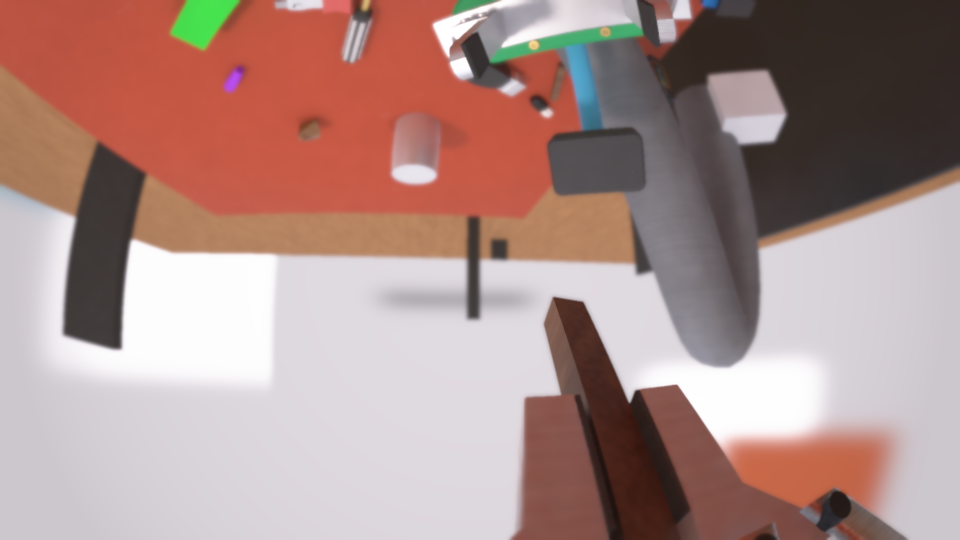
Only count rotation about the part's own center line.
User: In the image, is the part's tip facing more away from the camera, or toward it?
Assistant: away

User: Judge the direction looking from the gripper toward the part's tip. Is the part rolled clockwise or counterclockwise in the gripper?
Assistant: clockwise

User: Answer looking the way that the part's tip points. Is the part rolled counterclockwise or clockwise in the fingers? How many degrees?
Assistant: 11 degrees clockwise
